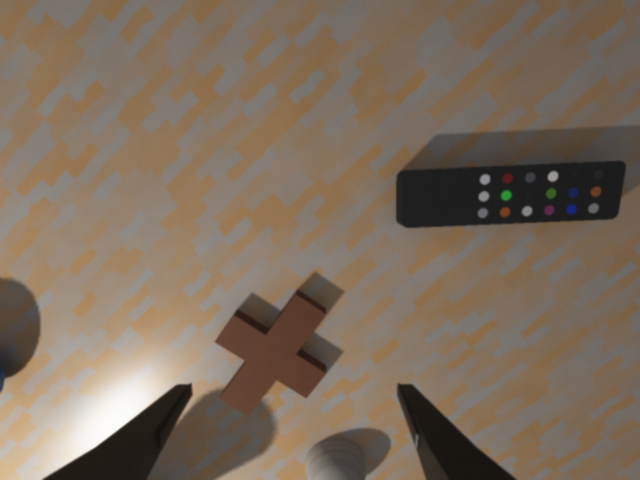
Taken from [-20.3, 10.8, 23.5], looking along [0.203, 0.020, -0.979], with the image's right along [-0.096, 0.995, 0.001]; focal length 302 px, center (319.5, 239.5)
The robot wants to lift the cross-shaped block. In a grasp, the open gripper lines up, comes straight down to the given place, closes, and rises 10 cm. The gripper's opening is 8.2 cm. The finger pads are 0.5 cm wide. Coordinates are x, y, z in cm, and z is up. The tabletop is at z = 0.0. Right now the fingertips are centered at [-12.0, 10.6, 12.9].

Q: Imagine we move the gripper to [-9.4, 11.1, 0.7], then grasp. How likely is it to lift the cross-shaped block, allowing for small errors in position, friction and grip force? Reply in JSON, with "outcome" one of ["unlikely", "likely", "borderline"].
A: {"outcome": "borderline"}

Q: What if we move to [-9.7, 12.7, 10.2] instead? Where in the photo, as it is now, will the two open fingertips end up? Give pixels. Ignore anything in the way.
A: [254, 394] and [417, 394]

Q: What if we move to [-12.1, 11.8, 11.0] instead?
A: [235, 359] and [411, 359]

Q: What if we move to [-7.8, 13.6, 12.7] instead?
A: [262, 473] and [449, 473]

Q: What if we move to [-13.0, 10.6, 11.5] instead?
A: [206, 346] and [392, 346]
